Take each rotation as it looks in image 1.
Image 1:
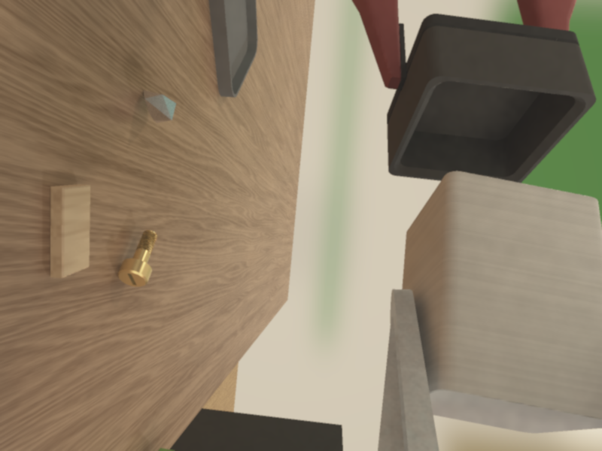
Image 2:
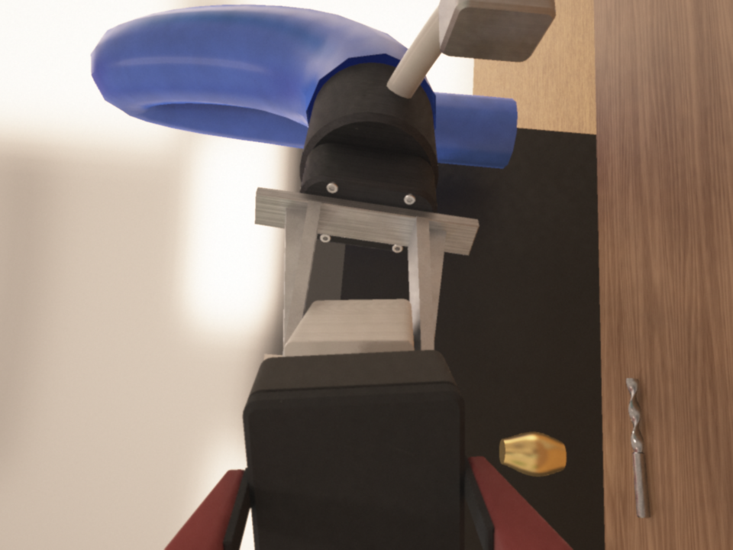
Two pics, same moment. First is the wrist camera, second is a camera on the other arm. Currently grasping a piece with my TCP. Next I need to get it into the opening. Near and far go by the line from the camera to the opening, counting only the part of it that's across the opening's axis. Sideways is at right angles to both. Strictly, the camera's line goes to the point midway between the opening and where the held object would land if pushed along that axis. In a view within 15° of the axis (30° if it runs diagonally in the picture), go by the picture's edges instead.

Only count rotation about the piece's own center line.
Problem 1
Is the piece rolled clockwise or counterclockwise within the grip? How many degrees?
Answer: 10° clockwise
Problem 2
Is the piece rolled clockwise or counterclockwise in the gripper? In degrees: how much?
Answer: 10° clockwise
